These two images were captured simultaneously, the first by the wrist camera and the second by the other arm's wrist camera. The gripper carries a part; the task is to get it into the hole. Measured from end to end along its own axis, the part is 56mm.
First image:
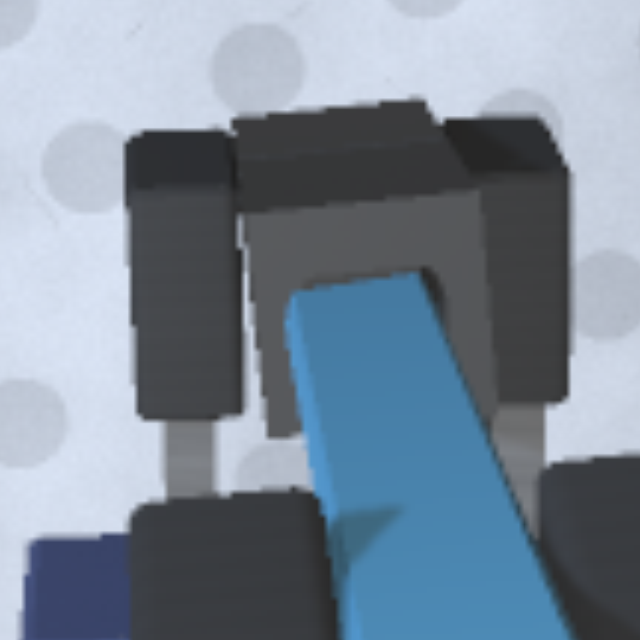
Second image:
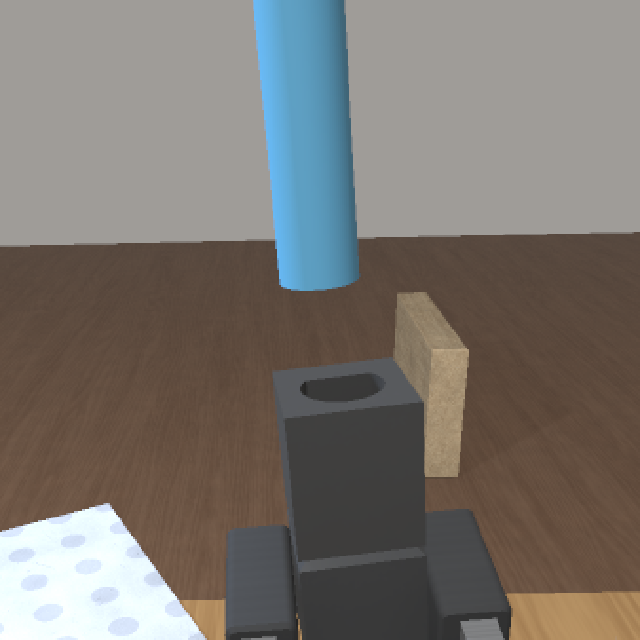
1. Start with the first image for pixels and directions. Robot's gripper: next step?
Roll the part 3.0° clockwise, as seen from its rear end. Shift the part 1.5 mm right and 2.4 mm down in the image. Then push it straight in.
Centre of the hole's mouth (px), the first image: [372, 316]
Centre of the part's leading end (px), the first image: [361, 323]
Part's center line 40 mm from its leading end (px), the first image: [435, 575]
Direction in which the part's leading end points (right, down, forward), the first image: [0.01, -0.18, 0.98]
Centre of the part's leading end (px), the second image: [319, 279]
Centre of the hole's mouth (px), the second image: [342, 385]
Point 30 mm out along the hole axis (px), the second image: [322, 86]
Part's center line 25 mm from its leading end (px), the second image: [299, 15]
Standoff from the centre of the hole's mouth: 11.2 mm
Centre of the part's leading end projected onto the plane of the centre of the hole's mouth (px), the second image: [327, 378]
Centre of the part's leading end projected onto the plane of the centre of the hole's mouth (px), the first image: [347, 277]
